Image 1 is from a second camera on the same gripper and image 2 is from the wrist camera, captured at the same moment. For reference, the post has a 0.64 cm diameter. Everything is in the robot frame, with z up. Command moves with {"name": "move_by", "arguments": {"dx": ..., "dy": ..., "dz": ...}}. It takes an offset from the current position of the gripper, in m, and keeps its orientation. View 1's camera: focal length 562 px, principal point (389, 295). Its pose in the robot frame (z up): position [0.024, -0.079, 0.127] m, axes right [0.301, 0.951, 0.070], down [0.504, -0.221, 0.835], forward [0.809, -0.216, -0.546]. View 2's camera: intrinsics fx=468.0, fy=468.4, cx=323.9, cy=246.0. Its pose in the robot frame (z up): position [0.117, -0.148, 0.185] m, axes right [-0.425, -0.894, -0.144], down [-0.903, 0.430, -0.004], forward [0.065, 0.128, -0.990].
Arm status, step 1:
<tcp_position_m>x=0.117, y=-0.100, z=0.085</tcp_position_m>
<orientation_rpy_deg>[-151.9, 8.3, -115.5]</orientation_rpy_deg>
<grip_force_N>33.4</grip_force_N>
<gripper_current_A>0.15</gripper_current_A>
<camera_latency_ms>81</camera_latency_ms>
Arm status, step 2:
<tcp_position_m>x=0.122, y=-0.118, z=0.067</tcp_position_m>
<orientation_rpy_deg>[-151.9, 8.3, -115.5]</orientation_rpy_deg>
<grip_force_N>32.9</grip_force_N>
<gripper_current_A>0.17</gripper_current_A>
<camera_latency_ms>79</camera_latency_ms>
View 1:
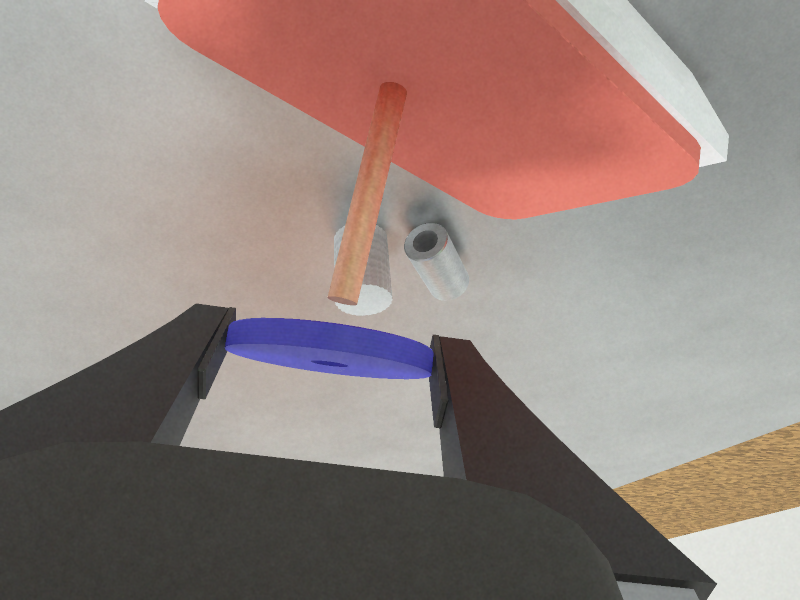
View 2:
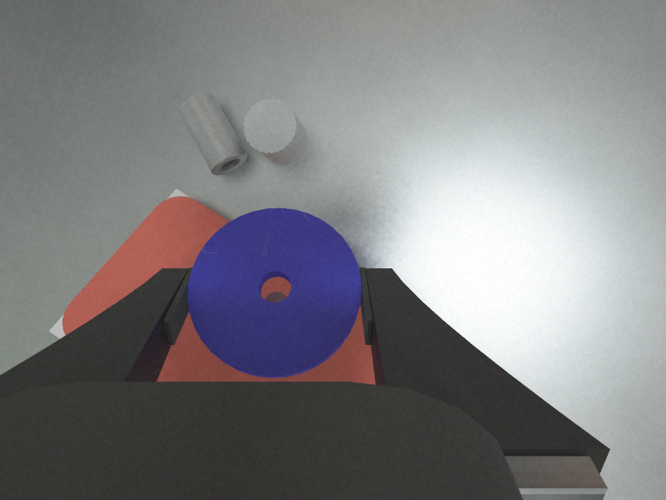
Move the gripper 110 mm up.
{"name": "move_by", "arguments": {"dx": 0.000, "dy": 0.000, "dz": 0.110}}

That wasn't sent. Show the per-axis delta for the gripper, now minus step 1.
x=0.005, y=-0.018, z=-0.018
